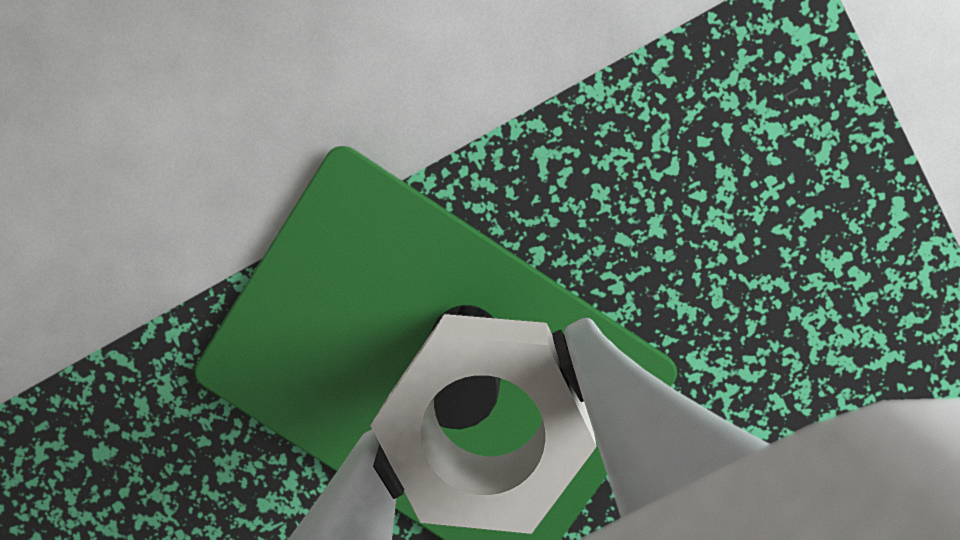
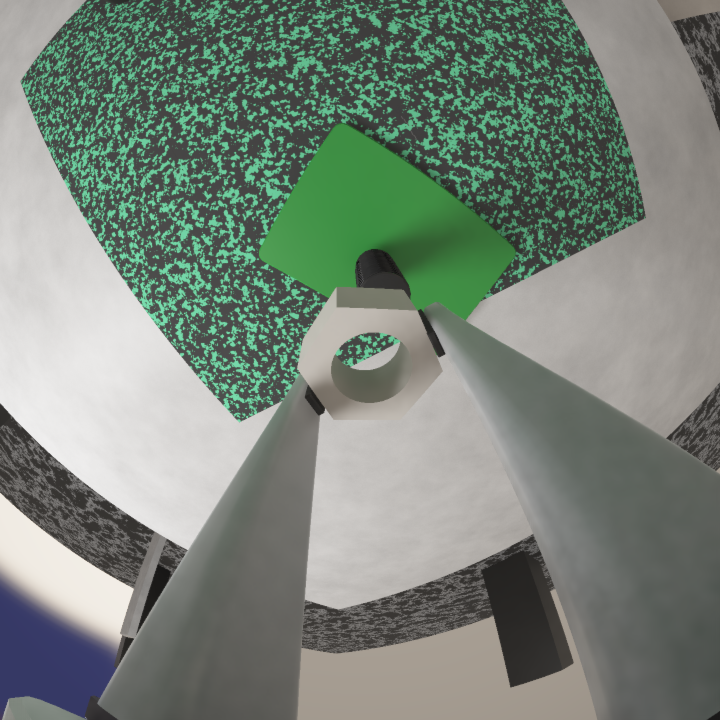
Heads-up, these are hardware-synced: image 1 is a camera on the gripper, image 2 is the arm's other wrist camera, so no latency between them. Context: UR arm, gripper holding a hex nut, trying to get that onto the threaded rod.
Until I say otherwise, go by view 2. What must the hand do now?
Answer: Tilt the hex nut's back end 2° left, pivoting on its leading end. Shift the hex nut 10.5 mm right and 3.1 mm closer to the camera. Then slide it straight on.
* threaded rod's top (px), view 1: (454, 387)
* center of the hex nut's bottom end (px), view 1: (488, 403)
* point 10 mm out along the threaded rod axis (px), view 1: (451, 398)
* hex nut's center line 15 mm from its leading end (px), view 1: (484, 426)
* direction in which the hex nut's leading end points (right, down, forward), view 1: [0.07, -0.14, 0.99]
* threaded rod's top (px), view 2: (384, 298)
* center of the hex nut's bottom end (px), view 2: (366, 340)
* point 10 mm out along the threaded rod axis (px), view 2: (387, 306)
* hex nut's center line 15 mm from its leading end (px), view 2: (370, 361)
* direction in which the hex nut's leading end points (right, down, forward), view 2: [-0.07, -0.48, 0.87]
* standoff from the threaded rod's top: 30.5 mm
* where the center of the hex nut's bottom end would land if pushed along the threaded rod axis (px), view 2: (362, 309)
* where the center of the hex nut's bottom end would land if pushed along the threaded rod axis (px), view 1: (491, 368)
